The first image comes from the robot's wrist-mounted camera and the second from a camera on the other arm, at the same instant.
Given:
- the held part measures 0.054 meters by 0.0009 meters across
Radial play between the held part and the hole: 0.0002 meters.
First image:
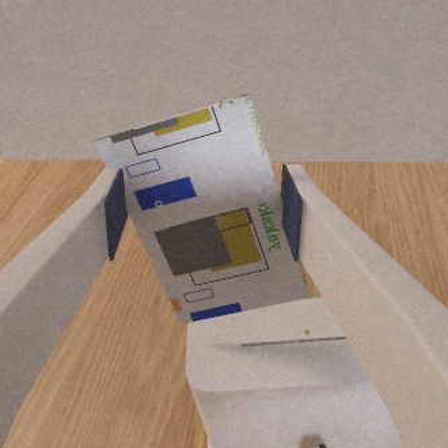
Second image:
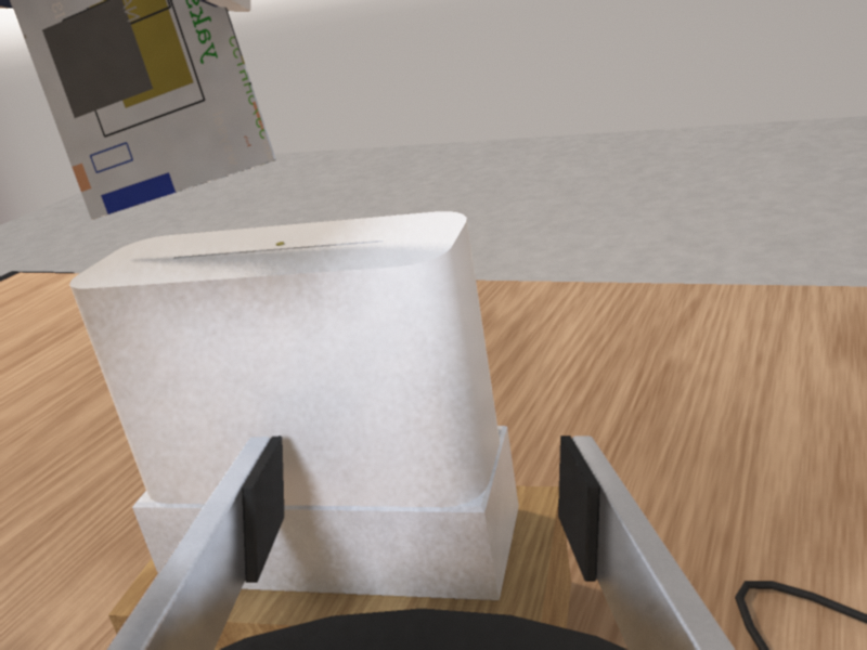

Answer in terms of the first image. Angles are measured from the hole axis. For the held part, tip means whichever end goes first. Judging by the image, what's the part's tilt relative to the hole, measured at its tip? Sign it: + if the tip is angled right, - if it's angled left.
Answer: 11°
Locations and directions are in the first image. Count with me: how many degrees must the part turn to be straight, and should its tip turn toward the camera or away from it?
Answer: 11 degrees, away from the camera.
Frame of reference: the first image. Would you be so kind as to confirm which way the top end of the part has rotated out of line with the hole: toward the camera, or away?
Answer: Away
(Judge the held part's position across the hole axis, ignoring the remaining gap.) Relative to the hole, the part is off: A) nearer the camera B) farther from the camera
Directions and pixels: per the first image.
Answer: B
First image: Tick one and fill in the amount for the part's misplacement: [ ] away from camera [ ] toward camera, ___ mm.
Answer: Away from camera, 4.8 mm
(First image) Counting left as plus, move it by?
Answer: -24.1 mm
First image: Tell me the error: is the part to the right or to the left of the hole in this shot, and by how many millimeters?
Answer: To the left, 24.1 millimeters
